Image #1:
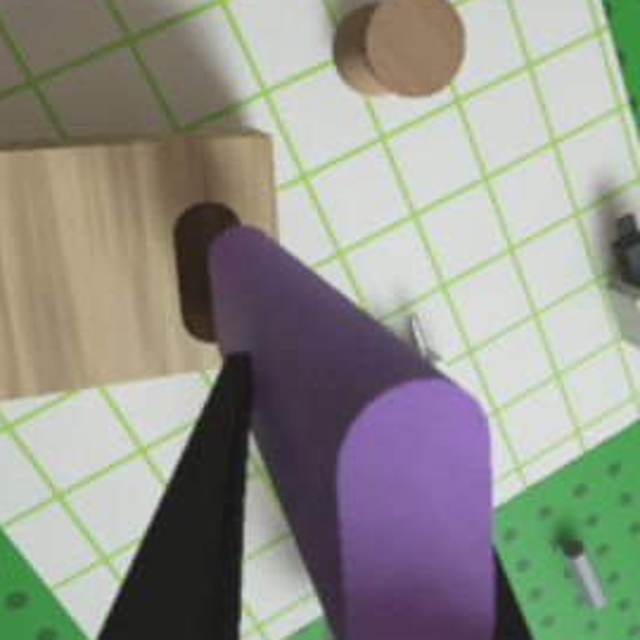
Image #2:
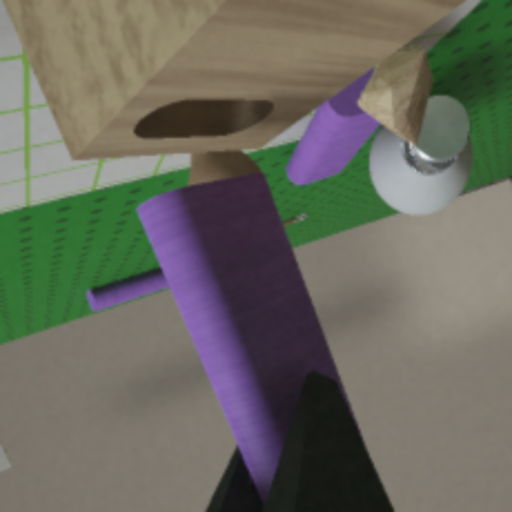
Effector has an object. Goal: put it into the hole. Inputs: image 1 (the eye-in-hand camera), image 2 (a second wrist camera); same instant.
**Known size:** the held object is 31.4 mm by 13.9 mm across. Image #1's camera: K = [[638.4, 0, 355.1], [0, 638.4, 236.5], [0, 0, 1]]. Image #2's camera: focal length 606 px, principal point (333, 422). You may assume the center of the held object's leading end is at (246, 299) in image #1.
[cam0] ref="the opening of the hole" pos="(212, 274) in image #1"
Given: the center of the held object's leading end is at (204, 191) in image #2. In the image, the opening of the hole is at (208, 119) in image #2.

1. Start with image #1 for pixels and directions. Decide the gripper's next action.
Tilt the object's back end 3.7° to the left and 2.1° away from the viewer, pivoting on its tip. Move the object 0.52 cm to the left and 0.39 cm toward the viewer. Then guide it straight in.
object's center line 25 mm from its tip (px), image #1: (272, 336)
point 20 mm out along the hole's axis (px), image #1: (220, 303)
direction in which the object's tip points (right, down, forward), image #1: [-0.33, -0.16, 0.93]
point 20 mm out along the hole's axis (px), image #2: (247, 218)
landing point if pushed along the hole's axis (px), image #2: (181, 133)
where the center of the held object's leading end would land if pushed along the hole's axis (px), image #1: (240, 283)
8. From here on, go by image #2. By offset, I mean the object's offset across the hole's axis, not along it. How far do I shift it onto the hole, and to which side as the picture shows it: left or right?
6.1 mm to the right
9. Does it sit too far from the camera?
Yes.
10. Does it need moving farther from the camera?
No.
